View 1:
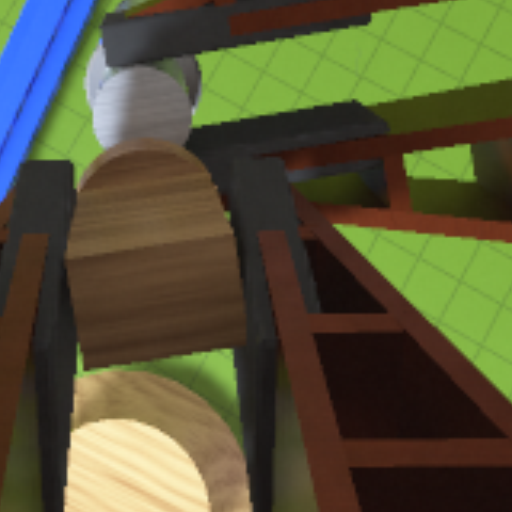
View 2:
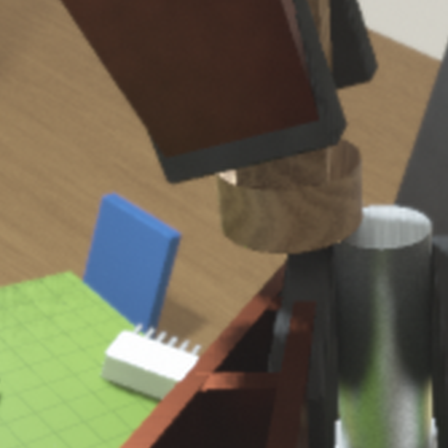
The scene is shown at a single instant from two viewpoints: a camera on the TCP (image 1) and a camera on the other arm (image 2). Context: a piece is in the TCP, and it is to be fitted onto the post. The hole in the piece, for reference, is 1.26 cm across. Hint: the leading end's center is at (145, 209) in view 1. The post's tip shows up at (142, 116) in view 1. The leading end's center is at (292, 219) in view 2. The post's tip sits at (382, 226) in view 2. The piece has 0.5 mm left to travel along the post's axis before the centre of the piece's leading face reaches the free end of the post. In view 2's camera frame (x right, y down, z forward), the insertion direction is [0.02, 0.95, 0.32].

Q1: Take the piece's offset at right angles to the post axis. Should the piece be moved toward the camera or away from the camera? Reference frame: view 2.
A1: toward the camera
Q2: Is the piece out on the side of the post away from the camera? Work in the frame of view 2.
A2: Yes
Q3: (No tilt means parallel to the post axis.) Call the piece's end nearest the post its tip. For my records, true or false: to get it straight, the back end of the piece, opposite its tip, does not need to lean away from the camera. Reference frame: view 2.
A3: False
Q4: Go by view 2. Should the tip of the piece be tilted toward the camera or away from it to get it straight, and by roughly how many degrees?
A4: Toward the camera, 2°
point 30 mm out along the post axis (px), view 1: (139, 164)
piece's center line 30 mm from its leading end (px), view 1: (155, 281)
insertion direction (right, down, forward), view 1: [0.03, -0.08, 1.00]
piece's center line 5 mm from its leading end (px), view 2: (289, 183)
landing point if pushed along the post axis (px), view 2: (292, 223)
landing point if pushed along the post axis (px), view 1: (145, 209)
